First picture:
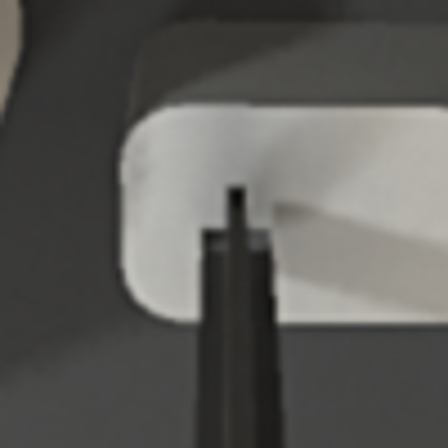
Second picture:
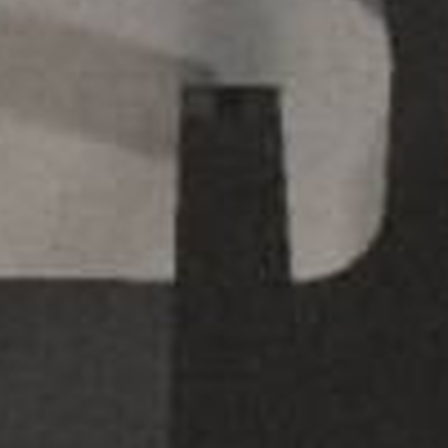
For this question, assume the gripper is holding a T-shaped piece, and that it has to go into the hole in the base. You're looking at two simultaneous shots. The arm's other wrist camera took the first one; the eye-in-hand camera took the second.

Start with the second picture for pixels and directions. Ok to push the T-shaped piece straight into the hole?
Yes. It's lined up and straight, so push it straight in.
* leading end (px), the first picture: (237, 239)
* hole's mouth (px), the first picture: (237, 220)
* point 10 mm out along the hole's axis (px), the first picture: (237, 251)
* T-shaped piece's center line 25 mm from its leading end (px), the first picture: (238, 326)
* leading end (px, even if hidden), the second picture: (229, 157)
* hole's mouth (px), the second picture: (229, 132)
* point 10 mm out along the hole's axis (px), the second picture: (229, 175)
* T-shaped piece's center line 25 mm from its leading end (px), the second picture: (231, 279)
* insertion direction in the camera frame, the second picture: [-0.01, -0.46, 0.89]
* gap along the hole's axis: 6.0 mm
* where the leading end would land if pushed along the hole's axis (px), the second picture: (229, 131)
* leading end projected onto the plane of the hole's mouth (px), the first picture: (237, 221)
